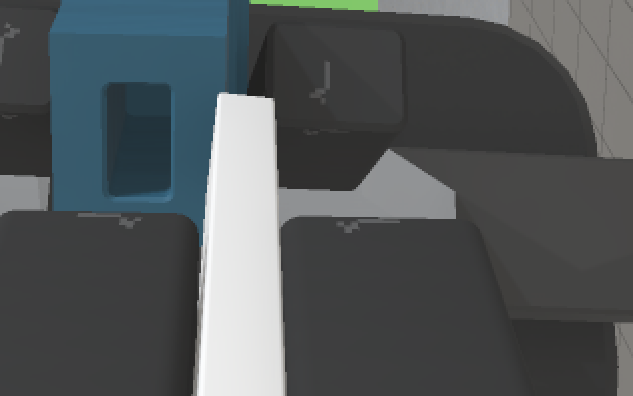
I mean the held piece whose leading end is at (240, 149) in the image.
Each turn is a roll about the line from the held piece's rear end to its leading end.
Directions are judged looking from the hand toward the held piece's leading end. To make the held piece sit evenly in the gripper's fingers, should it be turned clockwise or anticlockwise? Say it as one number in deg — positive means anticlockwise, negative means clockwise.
+5
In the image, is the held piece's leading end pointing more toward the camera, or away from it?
away
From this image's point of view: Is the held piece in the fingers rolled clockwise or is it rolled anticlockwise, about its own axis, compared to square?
clockwise
